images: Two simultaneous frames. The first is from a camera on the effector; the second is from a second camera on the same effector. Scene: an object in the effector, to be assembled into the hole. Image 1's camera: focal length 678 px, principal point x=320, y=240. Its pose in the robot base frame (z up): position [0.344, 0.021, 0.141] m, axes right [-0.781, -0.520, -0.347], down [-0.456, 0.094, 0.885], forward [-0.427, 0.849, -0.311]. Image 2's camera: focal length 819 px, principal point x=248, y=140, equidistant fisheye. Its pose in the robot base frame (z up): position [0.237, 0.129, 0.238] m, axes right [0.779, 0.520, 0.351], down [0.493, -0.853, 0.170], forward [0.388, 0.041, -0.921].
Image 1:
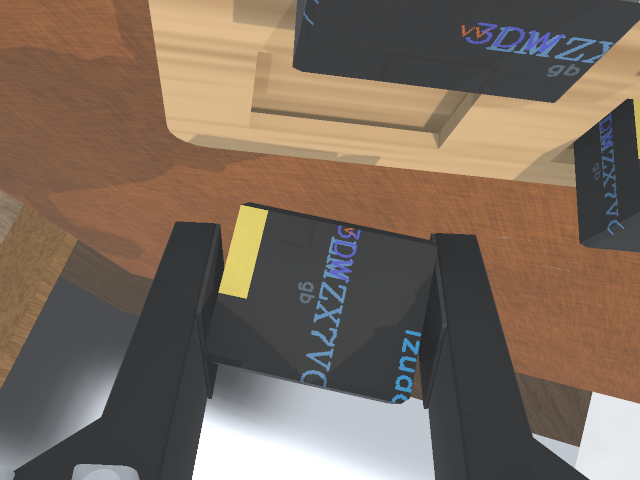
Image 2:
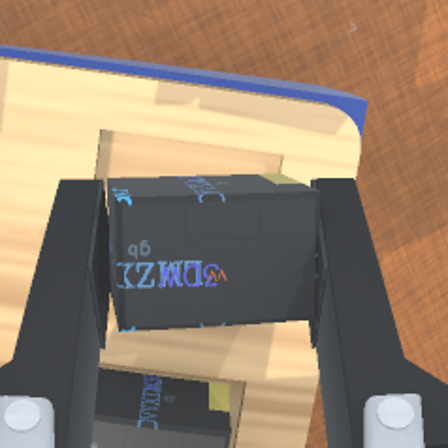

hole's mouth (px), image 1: x=359, y=106
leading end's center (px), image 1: x=338, y=235
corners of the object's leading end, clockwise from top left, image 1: x=249, y=201, x=431, y=240, x=415, y=264, x=259, y=231
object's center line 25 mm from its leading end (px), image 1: x=305, y=383
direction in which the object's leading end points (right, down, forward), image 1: [0.21, -0.95, 0.23]
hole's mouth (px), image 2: x=182, y=206
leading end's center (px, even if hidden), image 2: x=195, y=231
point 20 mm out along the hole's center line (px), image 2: x=180, y=230
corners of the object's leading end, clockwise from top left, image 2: x=112, y=182, x=274, y=178, x=273, y=277, x=115, y=285
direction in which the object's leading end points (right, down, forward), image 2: [-0.22, -0.08, 0.97]
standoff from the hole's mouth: 24 mm
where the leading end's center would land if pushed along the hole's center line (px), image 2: x=196, y=203
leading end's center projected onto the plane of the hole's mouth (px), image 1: x=344, y=107
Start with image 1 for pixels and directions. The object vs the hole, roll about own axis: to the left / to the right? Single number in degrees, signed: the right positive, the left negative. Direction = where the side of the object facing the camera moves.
-8
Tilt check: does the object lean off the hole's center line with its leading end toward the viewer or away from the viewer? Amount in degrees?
toward, 3 deg
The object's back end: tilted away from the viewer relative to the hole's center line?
yes
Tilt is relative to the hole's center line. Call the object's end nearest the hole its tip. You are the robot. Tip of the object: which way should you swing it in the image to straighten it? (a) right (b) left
b
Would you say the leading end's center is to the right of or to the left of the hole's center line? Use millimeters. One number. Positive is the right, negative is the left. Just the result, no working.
-3
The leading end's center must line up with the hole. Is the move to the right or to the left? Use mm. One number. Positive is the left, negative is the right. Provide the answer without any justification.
-3
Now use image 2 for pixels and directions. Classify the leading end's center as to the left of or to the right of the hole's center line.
right
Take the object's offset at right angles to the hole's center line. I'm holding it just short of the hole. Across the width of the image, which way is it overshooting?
To the right.
